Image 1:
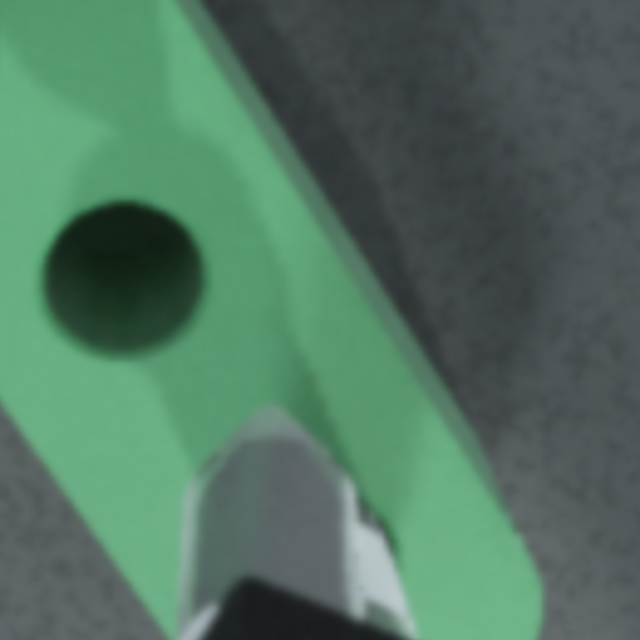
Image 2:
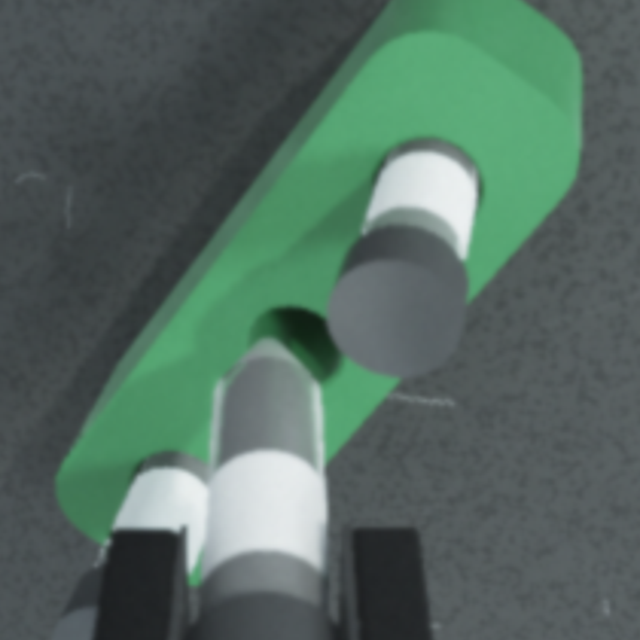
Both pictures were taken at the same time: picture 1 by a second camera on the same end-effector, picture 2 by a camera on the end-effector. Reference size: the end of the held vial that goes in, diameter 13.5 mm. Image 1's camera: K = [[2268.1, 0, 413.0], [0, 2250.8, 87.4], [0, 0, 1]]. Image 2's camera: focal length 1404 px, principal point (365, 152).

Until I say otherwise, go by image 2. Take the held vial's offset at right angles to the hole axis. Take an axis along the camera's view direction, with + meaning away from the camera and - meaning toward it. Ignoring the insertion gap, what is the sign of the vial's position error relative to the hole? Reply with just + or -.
-
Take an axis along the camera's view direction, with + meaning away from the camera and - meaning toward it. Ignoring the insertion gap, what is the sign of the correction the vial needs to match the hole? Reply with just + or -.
+
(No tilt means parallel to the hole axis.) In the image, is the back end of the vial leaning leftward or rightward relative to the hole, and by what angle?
Rightward, 11.3°
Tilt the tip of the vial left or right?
Right
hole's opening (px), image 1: (123, 279)
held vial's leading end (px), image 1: (270, 421)
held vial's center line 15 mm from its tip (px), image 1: (270, 530)
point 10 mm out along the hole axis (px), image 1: (127, 318)
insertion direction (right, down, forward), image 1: [-0.15, -0.26, 0.95]
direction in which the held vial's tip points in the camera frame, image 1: [-0.05, -0.43, 0.90]
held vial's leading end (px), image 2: (268, 348)
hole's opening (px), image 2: (293, 349)
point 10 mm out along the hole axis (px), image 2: (280, 387)
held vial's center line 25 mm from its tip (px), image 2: (266, 465)
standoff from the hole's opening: 0.0197 m
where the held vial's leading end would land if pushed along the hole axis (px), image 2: (296, 275)
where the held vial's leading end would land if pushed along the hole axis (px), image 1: (250, 336)
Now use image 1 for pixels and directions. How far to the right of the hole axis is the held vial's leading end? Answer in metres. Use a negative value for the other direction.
0.0105
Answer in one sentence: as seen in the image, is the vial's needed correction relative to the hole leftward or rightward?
Its needed correction is leftward.
